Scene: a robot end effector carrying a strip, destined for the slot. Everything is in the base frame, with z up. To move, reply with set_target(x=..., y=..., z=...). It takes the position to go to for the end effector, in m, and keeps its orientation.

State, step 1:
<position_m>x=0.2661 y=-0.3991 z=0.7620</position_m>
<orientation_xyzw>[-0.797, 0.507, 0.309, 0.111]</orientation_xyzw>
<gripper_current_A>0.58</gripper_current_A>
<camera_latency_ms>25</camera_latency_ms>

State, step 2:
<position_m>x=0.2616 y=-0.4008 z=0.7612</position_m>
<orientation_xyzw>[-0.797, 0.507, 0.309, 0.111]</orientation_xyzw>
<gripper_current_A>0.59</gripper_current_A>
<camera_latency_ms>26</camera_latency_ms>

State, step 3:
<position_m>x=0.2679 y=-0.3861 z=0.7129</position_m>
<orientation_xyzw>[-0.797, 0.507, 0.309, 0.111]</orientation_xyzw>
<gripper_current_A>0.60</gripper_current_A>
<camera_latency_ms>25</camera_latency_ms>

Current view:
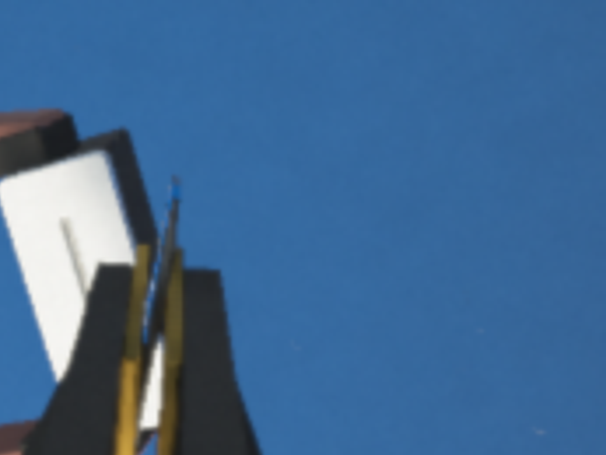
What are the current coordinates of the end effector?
x=0.2679 y=-0.3861 z=0.7129
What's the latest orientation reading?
[-0.797, 0.507, 0.309, 0.111]
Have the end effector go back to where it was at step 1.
set_target(x=0.2661, y=-0.3991, z=0.7620)
